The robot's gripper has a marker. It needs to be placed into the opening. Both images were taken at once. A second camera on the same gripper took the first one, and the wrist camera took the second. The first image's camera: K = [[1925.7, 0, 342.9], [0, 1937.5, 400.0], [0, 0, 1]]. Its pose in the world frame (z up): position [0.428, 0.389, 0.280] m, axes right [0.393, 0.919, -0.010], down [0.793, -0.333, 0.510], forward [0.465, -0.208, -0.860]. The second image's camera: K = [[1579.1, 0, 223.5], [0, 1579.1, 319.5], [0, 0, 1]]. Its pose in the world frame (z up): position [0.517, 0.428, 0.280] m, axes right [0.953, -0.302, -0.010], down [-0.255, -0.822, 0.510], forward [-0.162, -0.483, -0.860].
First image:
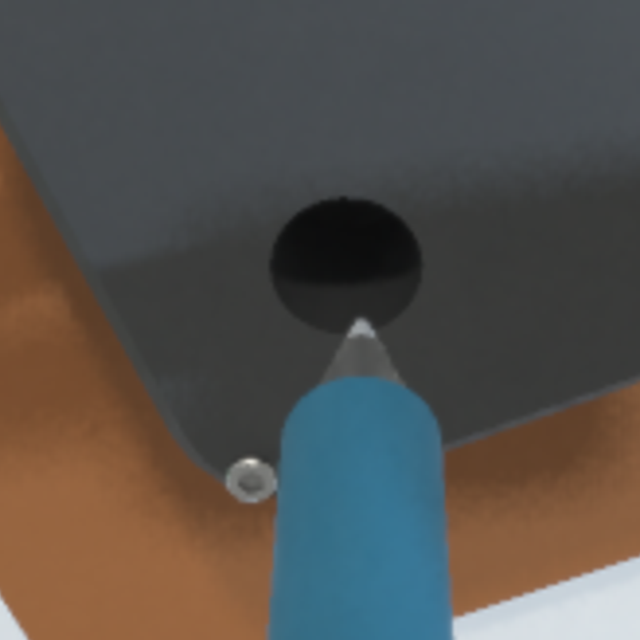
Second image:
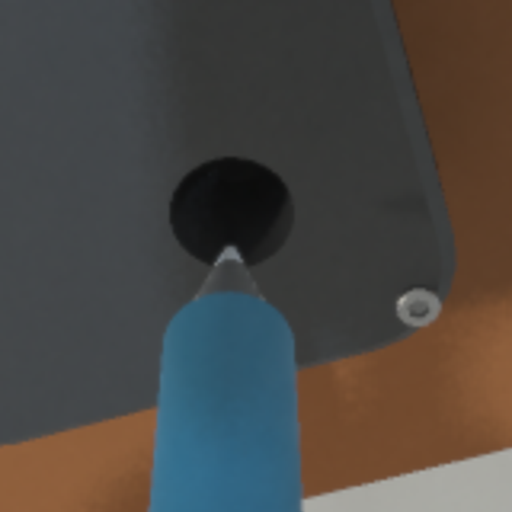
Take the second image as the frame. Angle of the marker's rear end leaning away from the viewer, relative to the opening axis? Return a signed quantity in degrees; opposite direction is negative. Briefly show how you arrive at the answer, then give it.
If it were straight, the marker would be seen about 28° from end-on
It's seen about 28° from end-on
Its rear end leans 28 - 28 = 0°
Answer: 0
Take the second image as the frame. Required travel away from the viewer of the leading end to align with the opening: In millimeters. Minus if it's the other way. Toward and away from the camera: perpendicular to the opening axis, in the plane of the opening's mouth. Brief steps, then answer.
The second image: leading end at [230, 252], opening at [231, 214]
The first image: leading end at [361, 326], opening at [346, 267]
Let g be the gap along the axis, d the offset away from the second image's camera, and s the offset to the right in the second image
s ≈ -0.1 mm
In the second image it looks 3.6 mm out along the axis: 0.45 g + 0.89 d = 3.6
In the first image it looks 1.3 mm across the axis (right is positive): -0.99 d + 0.1 s = 1.3
Solving: g = 10.6 mm, d = -1.3 mm
Answer: 1.3
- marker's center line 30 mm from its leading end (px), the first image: [360, 545]
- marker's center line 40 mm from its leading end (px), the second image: [226, 505]
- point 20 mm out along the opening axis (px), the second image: [230, 312]
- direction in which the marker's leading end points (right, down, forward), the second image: [0.01, -0.51, 0.86]
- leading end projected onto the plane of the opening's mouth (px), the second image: [230, 202]
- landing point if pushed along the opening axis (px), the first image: [362, 264]
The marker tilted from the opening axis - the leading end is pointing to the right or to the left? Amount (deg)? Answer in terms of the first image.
0 deg
